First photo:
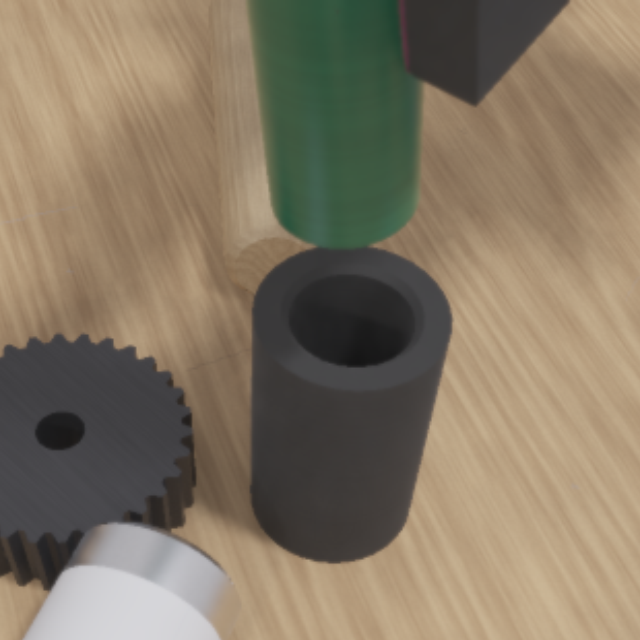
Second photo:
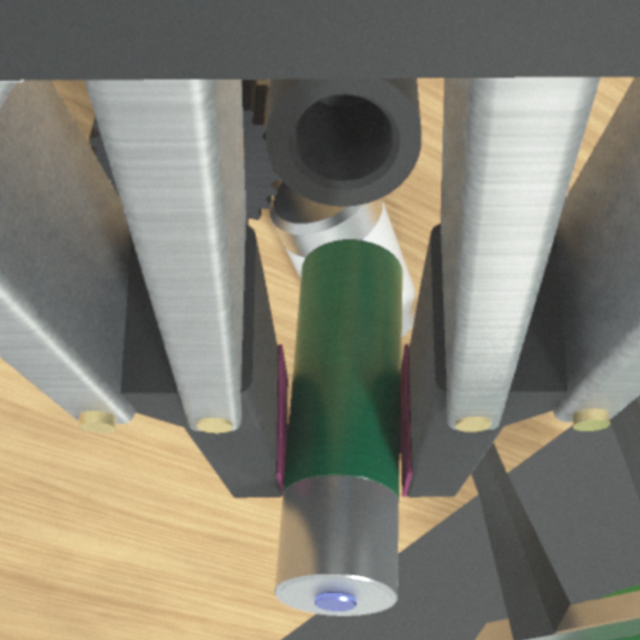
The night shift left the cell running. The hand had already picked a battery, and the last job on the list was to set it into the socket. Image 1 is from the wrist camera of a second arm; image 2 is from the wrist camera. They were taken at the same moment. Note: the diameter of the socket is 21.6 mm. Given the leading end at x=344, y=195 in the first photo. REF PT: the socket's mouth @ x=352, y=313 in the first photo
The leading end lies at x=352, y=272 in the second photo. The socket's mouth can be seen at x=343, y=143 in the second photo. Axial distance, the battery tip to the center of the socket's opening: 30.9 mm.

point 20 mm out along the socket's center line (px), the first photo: x=364, y=220
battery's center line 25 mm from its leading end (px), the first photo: x=338, y=37
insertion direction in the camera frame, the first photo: [-0.06, 0.56, 0.83]
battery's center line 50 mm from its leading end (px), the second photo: x=341, y=491
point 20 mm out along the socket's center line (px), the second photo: x=344, y=204
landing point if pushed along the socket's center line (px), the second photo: x=350, y=176
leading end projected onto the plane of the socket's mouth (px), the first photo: x=329, y=346
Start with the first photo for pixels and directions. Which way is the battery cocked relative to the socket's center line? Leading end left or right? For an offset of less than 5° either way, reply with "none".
right
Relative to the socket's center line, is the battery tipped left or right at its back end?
left
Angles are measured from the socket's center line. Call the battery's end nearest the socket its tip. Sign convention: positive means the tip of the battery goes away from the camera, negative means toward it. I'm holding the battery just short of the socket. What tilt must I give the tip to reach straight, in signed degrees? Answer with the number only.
-4
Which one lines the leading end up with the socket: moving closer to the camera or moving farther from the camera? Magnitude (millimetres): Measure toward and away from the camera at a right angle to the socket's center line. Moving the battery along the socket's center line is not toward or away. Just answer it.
farther, 8 mm
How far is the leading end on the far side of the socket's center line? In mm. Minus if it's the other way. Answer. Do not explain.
-8
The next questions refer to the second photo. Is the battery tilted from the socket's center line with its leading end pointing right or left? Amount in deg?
right, 3°
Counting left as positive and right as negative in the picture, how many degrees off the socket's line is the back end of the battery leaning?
3°
